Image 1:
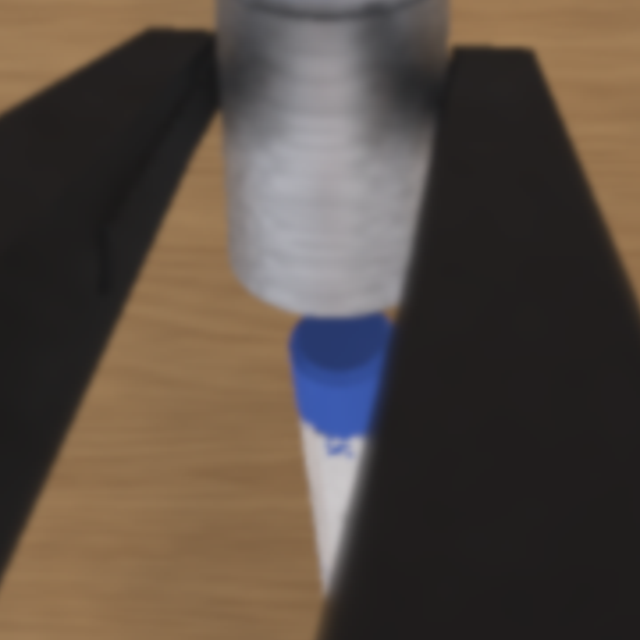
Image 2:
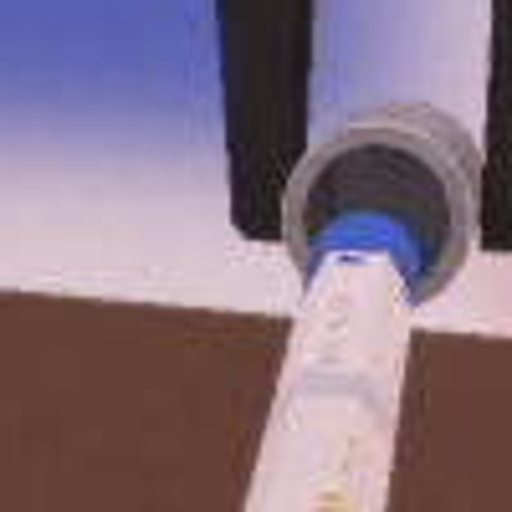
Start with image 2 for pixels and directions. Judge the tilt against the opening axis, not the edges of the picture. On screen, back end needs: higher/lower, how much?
Higher, 11.8°
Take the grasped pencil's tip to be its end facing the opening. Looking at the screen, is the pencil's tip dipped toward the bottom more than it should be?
No
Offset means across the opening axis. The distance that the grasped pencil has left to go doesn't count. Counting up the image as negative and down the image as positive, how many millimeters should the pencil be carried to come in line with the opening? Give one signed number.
-2 mm
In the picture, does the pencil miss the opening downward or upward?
It misses downward in the picture.
